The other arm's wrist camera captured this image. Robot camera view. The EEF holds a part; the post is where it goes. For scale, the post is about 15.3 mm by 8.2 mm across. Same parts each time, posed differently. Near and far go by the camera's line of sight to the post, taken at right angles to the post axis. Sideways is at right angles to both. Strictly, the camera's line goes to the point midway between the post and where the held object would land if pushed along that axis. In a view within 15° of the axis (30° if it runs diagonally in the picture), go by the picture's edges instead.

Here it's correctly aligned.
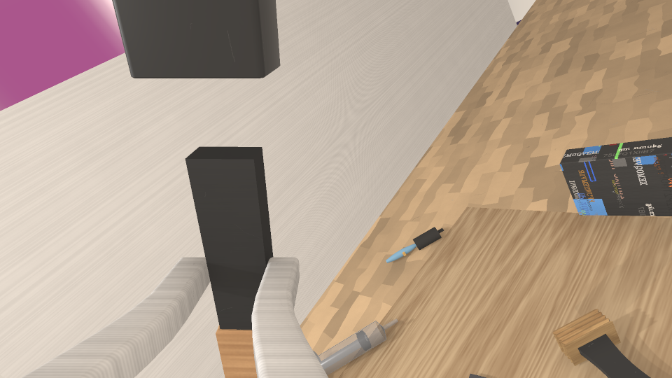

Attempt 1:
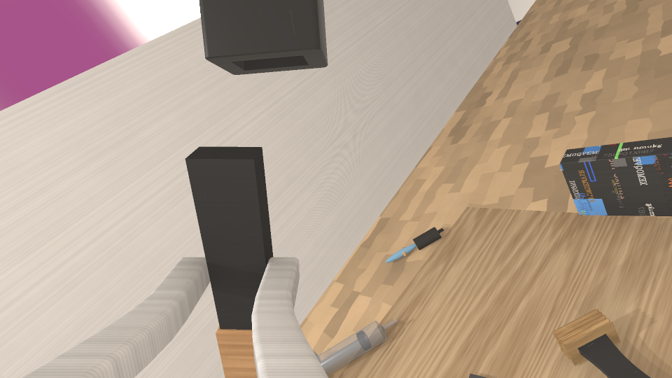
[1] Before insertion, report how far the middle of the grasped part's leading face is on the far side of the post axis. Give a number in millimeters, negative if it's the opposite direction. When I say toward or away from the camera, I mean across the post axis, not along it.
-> 9.0

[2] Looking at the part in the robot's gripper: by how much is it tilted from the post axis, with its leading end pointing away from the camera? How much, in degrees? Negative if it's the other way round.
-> -19

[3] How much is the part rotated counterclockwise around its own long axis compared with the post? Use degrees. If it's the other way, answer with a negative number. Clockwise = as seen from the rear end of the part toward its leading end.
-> -1

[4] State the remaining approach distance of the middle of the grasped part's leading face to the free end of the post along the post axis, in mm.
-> 18.1 mm

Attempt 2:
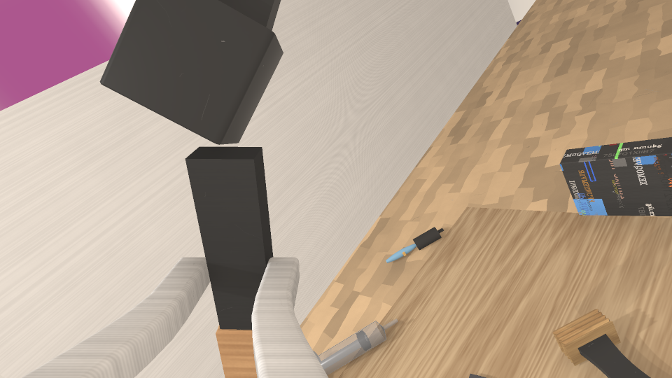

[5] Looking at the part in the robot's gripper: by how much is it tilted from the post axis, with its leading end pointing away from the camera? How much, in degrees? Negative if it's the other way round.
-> -6

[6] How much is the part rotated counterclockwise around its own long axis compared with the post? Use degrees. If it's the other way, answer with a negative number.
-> 0

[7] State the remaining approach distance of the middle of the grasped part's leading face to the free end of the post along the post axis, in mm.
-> 8.4 mm

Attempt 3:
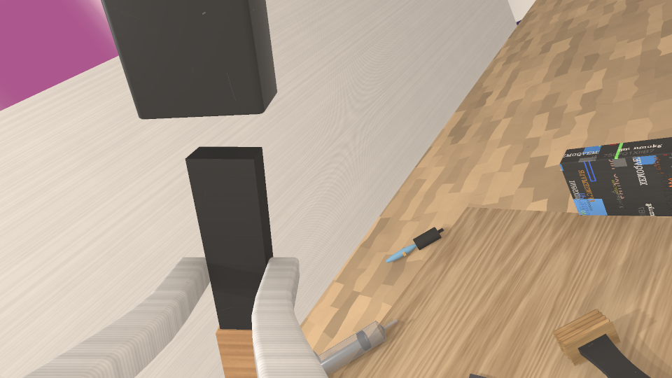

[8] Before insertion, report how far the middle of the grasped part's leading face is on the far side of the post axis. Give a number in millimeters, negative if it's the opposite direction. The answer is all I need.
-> 1.5

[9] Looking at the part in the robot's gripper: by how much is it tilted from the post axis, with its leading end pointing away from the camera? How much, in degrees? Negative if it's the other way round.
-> 2

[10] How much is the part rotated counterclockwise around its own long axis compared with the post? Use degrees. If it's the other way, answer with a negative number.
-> 1

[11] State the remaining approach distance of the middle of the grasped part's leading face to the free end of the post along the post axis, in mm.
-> 10.7 mm

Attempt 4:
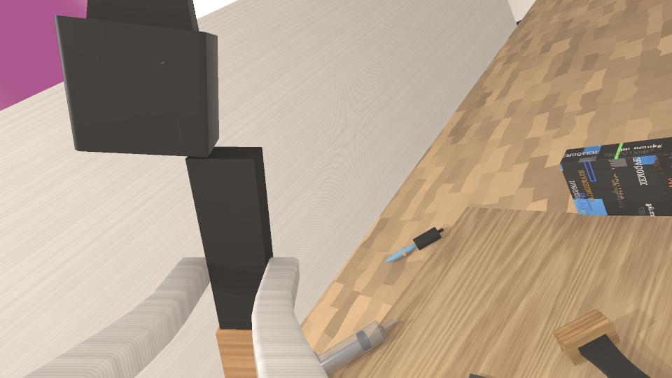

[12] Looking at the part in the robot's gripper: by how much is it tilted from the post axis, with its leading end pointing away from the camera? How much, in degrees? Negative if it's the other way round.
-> -3

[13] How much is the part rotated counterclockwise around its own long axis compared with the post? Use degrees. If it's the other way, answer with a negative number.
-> 11

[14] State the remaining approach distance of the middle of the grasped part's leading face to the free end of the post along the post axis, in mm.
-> 2.3 mm

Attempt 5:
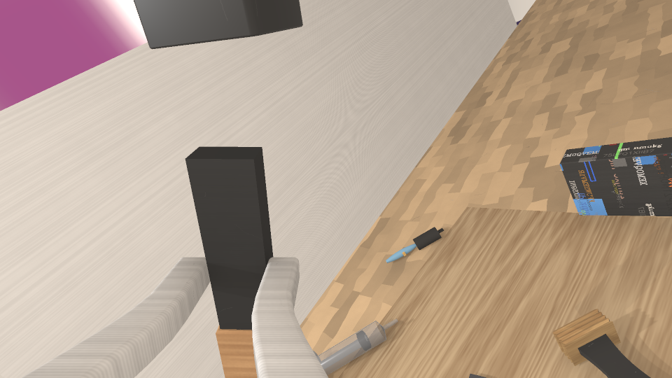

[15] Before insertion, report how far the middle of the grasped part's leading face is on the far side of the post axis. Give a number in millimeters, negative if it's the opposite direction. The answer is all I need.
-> -1.3

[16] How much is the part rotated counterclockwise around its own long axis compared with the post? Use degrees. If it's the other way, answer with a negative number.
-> -20

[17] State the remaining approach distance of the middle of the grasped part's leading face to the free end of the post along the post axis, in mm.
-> 24.3 mm

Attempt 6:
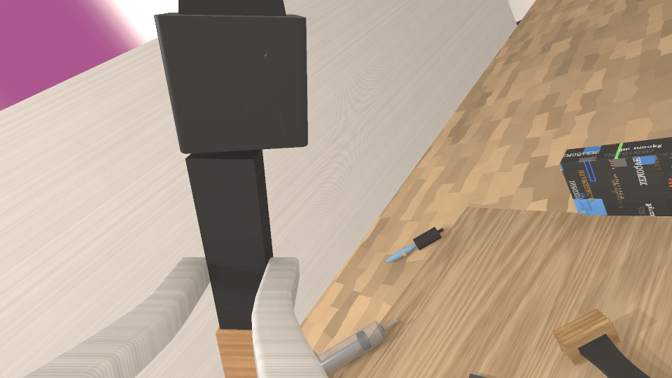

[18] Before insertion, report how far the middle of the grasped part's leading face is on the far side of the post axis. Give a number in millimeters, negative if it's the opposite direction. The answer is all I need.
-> -2.0

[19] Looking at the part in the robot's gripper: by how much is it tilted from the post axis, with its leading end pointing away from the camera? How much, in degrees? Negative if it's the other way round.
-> 2

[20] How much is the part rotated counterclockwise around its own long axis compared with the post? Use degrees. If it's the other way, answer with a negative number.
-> 15

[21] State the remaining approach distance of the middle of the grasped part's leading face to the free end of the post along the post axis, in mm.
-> 4.1 mm

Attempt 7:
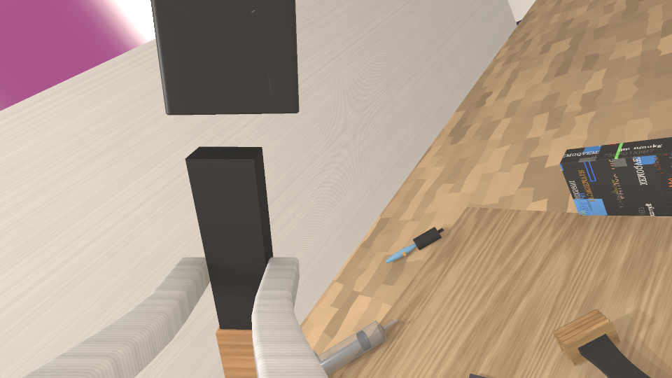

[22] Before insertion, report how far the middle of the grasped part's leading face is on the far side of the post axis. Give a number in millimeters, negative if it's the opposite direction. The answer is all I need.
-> -1.6

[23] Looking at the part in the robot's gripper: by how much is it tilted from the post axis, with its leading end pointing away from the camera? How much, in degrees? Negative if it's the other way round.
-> -10

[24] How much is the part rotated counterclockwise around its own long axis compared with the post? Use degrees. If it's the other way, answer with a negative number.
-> 9

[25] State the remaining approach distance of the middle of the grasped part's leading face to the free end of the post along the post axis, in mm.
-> 9.6 mm
